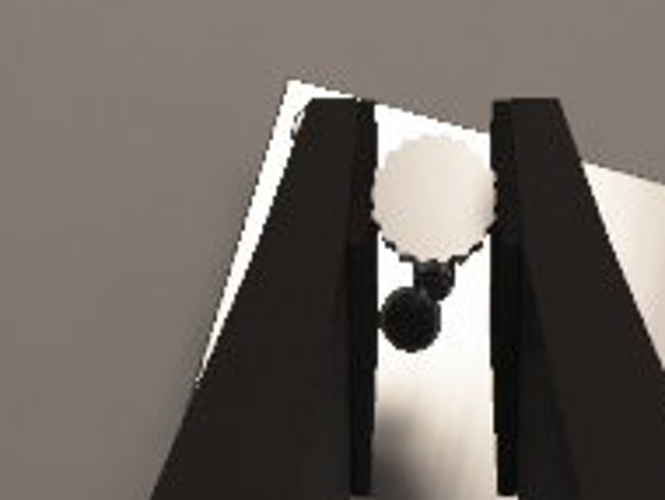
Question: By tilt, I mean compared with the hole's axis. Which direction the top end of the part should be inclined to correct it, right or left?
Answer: It should be inclined to the right.
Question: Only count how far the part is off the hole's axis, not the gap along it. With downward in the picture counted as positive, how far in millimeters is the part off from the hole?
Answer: +1 mm
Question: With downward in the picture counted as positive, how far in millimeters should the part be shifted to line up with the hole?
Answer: -1 mm
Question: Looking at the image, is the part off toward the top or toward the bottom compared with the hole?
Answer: It's off toward the bottom of the image.
